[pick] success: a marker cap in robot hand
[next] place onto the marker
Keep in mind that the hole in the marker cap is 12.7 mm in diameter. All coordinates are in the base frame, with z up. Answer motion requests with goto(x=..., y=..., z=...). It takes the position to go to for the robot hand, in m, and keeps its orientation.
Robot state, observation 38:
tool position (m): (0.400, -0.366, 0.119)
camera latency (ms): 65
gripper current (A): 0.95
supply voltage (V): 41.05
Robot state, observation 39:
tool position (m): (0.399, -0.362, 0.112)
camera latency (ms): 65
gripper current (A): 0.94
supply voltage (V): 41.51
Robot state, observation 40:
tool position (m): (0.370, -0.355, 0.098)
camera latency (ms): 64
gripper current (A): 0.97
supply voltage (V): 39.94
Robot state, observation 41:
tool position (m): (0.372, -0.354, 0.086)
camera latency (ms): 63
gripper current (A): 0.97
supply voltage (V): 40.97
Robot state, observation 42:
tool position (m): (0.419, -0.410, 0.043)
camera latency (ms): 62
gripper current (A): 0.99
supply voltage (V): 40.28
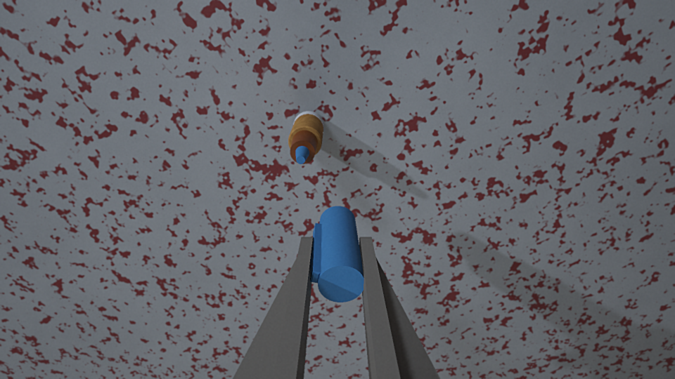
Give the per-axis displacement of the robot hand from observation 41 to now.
(0.047, -0.056, -0.043)
